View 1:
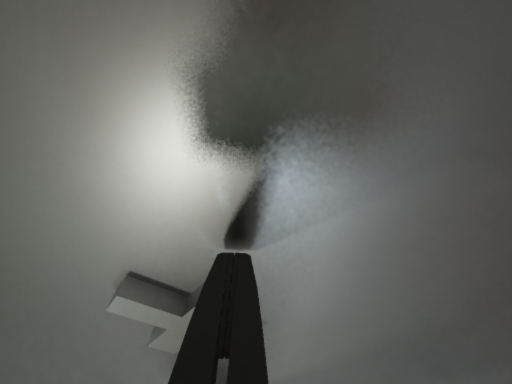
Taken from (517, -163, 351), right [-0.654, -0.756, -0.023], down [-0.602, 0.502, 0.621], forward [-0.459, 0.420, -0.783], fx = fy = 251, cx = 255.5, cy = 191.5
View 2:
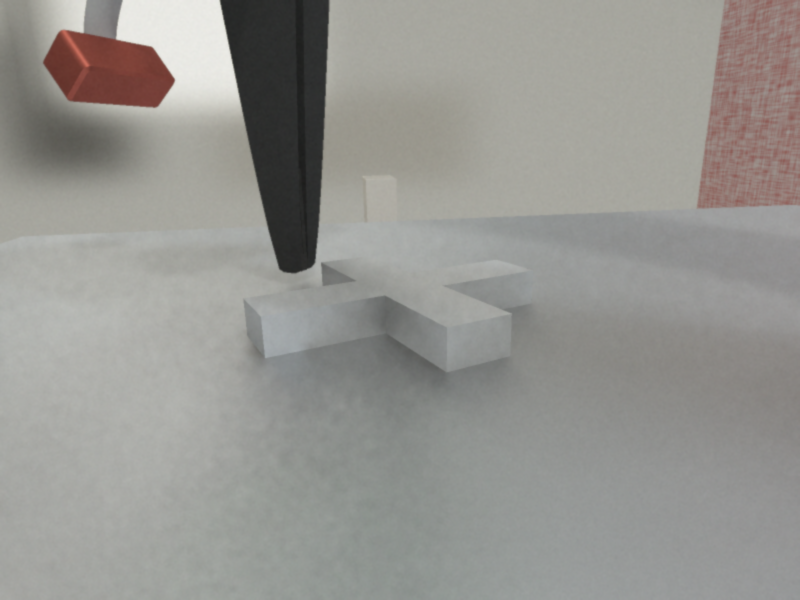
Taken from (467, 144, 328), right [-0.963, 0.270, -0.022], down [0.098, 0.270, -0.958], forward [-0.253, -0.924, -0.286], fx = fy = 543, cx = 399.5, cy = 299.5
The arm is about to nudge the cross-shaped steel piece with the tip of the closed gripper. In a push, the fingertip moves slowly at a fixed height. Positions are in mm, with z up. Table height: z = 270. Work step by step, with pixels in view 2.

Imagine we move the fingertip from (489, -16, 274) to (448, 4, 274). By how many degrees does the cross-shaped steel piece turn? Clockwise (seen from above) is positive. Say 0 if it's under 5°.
Center of mass: (399, 301)
Path: (183, 338) to (334, 345)
Looking along the push, its line passes 37 mm right of the center of mass.
Pushing on the right turns it counterclockwise.
Answer: -25
